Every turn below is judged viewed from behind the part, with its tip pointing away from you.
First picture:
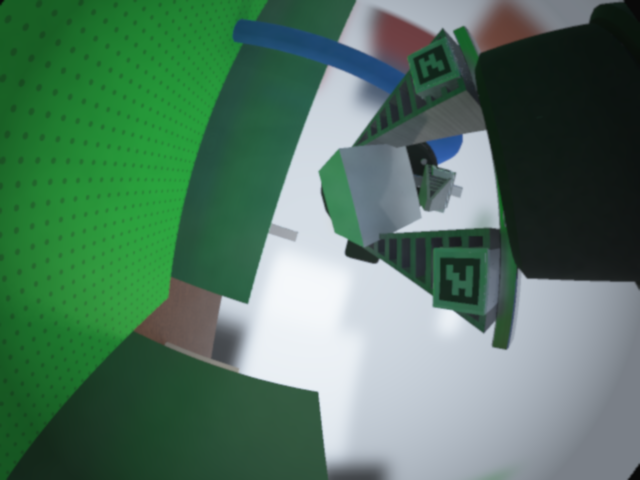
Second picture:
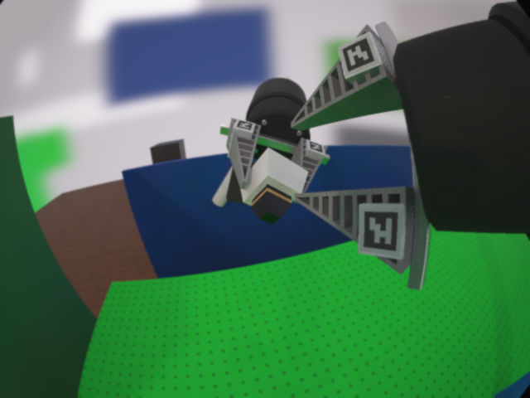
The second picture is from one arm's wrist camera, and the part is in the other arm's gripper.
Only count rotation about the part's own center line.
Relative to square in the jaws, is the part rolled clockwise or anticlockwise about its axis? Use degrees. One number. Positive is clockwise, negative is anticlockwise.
-17.5
